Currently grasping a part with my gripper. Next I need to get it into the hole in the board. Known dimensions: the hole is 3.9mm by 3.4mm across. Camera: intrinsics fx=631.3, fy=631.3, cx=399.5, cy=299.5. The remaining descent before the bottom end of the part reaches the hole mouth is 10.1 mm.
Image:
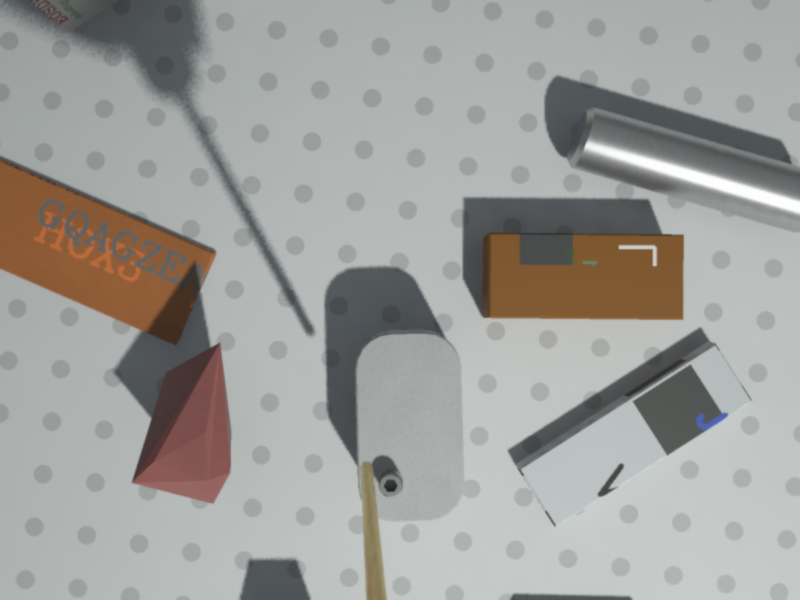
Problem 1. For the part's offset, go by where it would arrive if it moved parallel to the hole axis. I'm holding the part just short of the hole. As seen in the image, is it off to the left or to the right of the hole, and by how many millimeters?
To the left, 6.0 mm
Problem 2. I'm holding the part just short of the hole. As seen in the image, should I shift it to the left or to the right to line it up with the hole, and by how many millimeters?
To the right, 6.0 mm
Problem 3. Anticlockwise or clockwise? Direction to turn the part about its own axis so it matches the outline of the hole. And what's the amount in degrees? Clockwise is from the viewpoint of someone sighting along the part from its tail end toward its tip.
1.5 degrees anticlockwise
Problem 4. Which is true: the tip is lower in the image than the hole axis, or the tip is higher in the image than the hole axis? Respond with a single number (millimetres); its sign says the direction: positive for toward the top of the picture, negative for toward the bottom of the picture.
7.6
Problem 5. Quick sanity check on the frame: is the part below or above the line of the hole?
Above
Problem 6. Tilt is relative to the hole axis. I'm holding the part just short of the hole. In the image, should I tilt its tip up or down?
Down
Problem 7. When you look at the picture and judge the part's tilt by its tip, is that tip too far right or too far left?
The tip is too far left.
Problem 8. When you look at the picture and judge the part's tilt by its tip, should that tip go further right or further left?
The tip should go further right.
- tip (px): (366, 466)
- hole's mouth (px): (390, 485)
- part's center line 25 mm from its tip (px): (369, 502)
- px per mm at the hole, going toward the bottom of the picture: 3.8
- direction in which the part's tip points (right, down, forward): [-0.08, -0.05, 1.00]
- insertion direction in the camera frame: [0.00, 0.02, 1.00]
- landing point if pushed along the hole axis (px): (368, 457)
